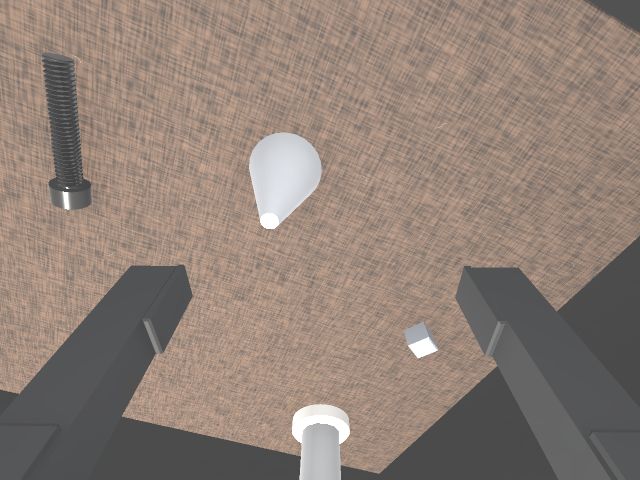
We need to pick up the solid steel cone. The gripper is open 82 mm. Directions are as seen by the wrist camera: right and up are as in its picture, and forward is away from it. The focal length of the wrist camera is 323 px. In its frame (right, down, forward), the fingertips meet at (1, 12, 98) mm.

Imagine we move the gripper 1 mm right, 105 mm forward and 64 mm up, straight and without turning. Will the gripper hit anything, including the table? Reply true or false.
false
